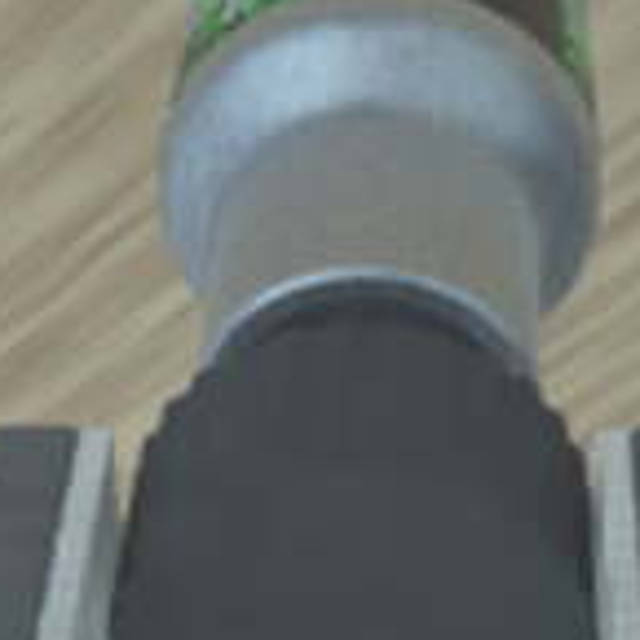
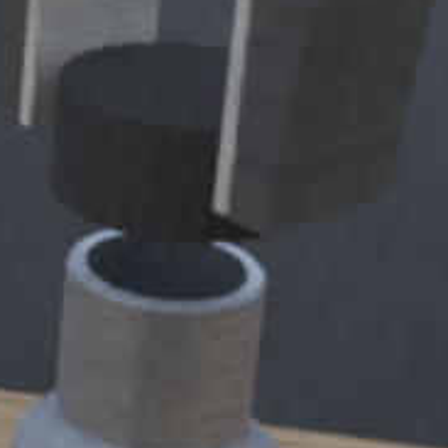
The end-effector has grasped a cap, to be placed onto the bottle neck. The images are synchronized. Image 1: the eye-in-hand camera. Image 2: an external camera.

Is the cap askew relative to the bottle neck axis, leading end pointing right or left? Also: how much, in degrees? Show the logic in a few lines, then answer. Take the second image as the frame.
Leading end at [174, 192]
10 mm back along its center line: [183, 98]
If it were straight, that would be at [183, 98]
The difference has a component of 0.3 px left
At about 10.5 px/mm, that's 0.3 / 10.5 = 0.0 mm
Its back end leans asin(0.0 / 10) = 0° that way
Final answer: 0 deg
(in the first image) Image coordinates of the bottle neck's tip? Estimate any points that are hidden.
[367, 415]
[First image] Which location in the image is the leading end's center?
[362, 507]
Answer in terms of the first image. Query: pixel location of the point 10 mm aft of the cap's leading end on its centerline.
[355, 636]
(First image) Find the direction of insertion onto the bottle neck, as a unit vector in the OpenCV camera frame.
[0.00, -0.48, 0.87]
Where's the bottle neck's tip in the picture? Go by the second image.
[166, 265]
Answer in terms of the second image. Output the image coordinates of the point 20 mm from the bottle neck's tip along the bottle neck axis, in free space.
[185, 81]
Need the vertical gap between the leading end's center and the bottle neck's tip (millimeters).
8.1 mm
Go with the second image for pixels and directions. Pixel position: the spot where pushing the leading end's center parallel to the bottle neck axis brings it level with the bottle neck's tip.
[166, 265]
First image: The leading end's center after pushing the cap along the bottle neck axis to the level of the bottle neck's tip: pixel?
[367, 414]
